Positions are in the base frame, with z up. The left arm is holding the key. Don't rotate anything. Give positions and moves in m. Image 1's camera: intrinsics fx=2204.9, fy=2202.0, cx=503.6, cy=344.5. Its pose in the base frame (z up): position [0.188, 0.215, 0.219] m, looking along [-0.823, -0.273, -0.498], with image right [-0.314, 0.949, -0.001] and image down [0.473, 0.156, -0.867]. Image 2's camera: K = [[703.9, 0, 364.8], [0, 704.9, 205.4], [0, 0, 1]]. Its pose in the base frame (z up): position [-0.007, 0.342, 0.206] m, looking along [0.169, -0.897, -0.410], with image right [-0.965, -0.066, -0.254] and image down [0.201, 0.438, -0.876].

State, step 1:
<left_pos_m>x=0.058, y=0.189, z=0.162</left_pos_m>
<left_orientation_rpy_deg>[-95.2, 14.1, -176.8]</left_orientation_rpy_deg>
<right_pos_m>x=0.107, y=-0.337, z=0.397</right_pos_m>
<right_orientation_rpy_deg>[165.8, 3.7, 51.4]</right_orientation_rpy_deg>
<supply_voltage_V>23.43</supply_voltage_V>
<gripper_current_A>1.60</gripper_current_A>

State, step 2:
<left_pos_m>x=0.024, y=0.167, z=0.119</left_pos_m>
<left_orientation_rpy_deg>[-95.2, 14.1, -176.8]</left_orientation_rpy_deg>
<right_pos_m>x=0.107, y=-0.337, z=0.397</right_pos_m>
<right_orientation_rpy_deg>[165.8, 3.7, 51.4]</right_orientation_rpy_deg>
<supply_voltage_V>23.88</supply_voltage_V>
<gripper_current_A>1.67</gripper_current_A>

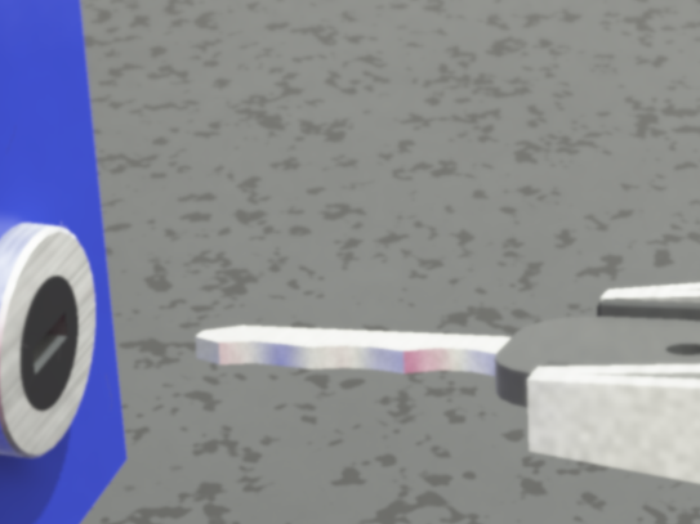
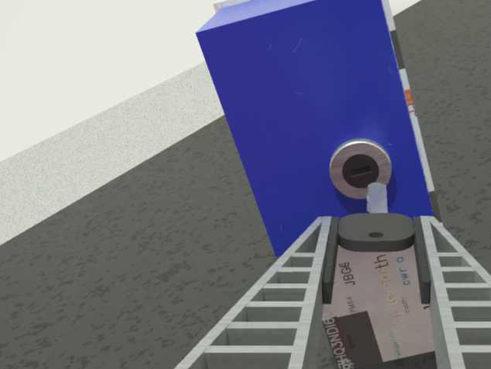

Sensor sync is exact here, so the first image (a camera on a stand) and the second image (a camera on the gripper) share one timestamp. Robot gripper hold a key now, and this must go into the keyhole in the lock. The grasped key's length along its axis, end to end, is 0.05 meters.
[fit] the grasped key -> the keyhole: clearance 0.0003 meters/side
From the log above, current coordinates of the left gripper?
x=0.024, y=0.167, z=0.119
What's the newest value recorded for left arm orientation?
[-95.2, 14.1, -176.8]
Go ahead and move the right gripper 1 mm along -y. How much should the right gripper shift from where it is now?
x=0.000, y=-0.001, z=0.000
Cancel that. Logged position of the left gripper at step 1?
x=0.058, y=0.189, z=0.162
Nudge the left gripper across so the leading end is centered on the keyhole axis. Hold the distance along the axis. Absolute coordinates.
x=0.029, y=0.167, z=0.120
